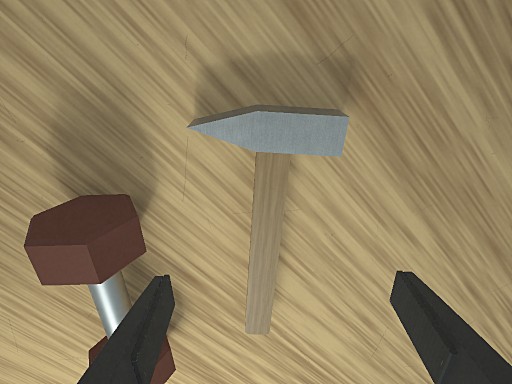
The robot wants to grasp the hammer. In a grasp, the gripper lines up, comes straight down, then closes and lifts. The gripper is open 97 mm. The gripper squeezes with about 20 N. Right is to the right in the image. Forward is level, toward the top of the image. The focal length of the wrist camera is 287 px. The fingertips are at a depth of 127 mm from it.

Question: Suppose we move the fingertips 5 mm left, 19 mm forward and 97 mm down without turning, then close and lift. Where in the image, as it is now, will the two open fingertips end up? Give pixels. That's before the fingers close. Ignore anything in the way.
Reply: [198, 169] and [333, 167]

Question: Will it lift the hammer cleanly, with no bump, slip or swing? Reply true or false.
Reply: true

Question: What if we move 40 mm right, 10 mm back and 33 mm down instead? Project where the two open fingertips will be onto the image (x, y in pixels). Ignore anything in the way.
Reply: [261, 259] and [435, 256]

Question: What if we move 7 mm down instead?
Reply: [176, 277] and [385, 274]
